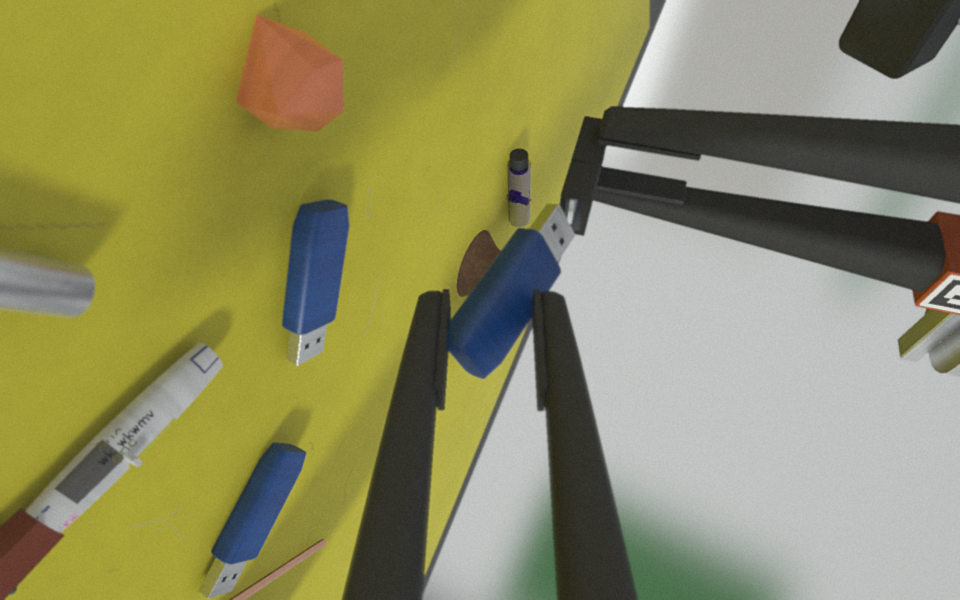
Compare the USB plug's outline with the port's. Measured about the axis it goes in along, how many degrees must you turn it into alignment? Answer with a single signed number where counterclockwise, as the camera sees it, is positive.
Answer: -29 degrees
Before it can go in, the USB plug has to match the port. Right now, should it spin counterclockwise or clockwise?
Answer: clockwise
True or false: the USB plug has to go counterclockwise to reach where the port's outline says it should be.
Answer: False.
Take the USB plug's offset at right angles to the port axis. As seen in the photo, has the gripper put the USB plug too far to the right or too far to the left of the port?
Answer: It has put it too far to the left.
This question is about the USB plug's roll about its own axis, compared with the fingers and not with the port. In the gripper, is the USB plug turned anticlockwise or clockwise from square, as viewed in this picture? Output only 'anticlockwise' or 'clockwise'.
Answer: anticlockwise
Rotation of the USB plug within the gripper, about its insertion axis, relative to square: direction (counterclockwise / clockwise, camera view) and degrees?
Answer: counterclockwise, 33°
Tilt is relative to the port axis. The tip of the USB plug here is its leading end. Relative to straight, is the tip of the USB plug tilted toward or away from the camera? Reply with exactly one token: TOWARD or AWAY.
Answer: TOWARD
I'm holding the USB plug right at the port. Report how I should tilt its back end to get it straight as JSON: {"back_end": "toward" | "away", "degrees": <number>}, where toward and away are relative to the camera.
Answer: {"back_end": "toward", "degrees": 8}
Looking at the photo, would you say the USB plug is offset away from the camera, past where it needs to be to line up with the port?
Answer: No
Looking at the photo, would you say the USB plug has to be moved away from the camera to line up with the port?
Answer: Yes
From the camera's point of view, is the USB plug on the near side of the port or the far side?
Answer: The near side.
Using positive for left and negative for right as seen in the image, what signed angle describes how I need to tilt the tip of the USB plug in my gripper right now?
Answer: 16°
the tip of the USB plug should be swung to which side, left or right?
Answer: left
